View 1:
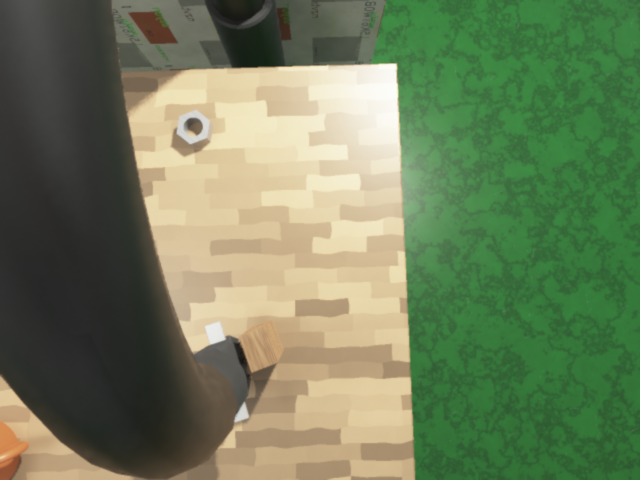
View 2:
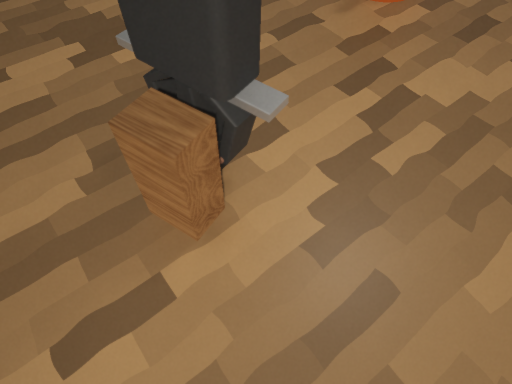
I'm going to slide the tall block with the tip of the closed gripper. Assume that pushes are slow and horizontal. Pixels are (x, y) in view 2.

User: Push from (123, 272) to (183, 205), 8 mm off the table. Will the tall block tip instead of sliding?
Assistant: No.
